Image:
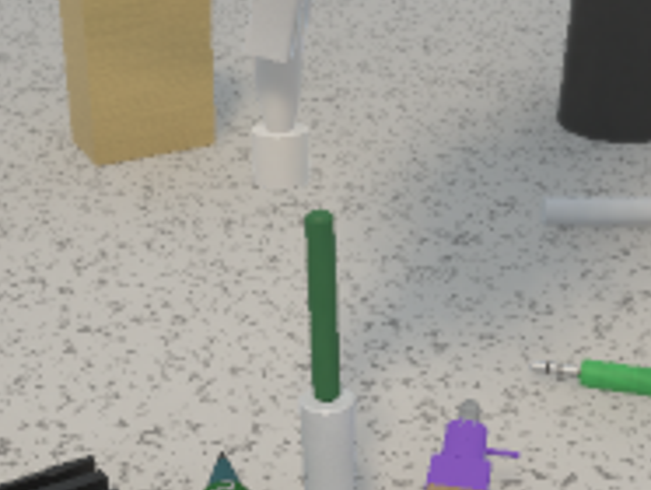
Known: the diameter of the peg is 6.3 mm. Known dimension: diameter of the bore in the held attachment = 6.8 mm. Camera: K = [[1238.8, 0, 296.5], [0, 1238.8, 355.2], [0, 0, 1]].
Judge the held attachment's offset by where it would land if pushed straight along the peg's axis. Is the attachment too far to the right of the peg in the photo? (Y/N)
N
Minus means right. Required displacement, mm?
-7.6 mm
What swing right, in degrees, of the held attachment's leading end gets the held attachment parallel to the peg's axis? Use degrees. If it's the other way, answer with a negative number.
1
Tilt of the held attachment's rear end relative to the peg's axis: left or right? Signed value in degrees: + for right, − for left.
1
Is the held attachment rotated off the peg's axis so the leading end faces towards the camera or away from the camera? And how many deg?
2° towards
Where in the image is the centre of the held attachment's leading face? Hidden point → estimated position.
[281, 181]
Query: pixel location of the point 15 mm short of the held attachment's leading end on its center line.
[279, 111]
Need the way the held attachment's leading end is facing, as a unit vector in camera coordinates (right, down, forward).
[0.02, 0.89, 0.45]
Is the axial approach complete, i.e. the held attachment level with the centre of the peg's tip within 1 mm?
No
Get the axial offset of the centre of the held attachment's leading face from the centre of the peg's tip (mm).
5.9
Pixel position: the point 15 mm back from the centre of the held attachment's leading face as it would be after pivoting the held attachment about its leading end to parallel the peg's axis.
[277, 112]
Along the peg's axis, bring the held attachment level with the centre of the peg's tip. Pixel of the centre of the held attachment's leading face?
[282, 208]
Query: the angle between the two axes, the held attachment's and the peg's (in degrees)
2
